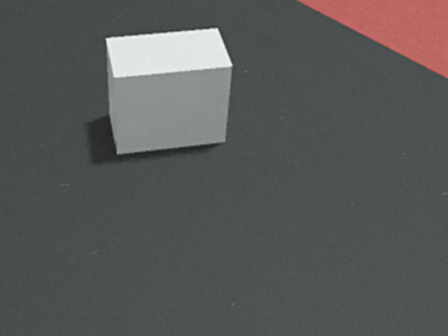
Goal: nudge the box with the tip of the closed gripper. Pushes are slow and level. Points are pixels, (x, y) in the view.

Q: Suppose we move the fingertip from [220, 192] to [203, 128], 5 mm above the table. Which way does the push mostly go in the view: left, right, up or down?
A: up

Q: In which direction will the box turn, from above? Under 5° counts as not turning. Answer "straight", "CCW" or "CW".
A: CCW
